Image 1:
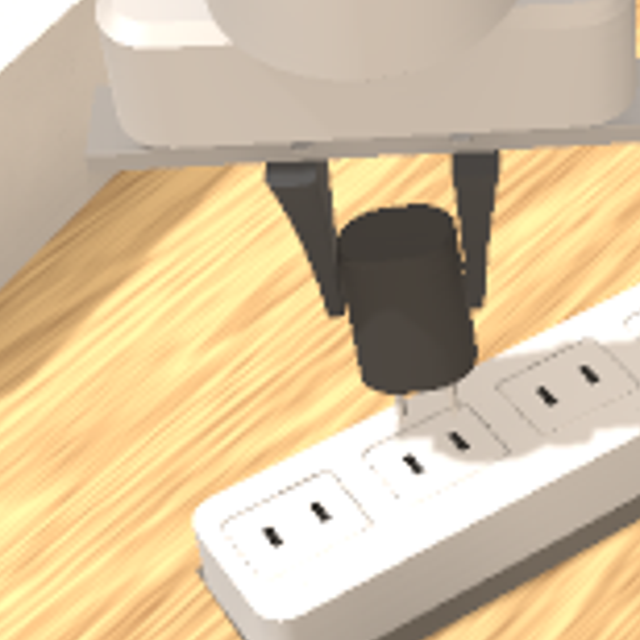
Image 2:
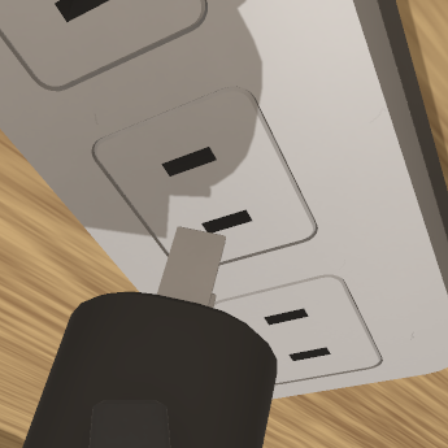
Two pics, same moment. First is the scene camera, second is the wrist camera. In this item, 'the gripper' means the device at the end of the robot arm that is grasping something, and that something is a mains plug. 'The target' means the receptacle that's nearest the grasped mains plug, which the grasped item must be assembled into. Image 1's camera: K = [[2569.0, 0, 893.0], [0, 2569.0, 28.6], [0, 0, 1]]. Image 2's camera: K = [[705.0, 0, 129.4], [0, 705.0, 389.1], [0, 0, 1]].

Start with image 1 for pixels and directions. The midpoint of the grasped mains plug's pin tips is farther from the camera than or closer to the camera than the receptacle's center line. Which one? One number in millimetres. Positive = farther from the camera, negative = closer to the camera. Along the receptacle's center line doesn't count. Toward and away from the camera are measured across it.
0
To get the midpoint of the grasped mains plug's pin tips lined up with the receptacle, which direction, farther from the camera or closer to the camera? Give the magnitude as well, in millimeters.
0 mm
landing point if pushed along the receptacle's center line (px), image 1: (435, 451)
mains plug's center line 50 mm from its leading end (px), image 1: (396, 243)
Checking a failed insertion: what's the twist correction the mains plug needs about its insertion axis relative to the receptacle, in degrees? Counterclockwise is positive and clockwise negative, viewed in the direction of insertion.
31°
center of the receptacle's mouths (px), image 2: (208, 193)
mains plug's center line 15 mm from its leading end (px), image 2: (172, 356)
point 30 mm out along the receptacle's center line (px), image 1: (422, 364)
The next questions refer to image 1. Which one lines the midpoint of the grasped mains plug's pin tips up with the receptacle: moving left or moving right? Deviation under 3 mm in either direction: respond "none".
none
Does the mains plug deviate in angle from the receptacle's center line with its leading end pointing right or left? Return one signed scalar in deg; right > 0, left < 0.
+1
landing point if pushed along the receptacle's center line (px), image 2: (205, 194)
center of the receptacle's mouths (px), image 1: (436, 452)
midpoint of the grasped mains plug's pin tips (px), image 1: (429, 413)
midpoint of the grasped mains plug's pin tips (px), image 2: (198, 263)
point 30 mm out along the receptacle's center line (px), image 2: (191, 368)
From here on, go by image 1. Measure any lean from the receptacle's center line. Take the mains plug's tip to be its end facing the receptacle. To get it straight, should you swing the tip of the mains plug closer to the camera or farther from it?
farther
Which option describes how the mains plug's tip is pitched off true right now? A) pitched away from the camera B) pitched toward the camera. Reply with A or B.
B
